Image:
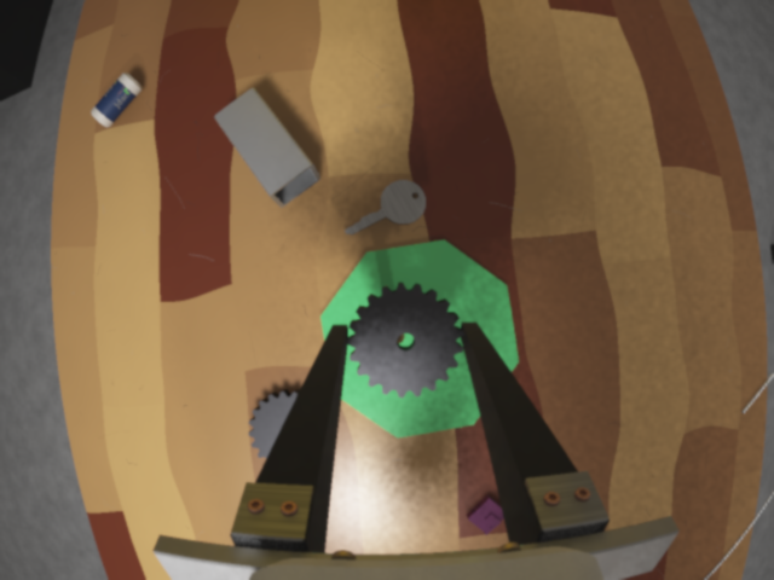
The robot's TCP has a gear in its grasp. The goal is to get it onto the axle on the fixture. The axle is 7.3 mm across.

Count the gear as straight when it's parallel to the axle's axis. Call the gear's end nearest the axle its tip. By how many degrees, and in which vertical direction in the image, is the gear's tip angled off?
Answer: 7° up

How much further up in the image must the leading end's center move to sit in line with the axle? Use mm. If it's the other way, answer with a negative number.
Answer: -0.1

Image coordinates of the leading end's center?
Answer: (404, 338)

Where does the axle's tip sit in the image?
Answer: (397, 336)

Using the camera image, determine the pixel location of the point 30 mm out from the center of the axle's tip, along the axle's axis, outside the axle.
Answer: (398, 341)

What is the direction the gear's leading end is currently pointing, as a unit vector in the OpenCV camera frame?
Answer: [0.01, -0.08, 1.00]

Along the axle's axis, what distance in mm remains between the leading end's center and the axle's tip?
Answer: Can't tell exactly from nearly end-on: probably 2 to 24 mm. A side view would help.

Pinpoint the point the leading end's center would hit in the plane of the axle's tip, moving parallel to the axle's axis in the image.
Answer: (404, 336)

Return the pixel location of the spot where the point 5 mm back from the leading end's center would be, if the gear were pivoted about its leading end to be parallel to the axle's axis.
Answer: (405, 338)

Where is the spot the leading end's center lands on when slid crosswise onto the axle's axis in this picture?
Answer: (397, 338)
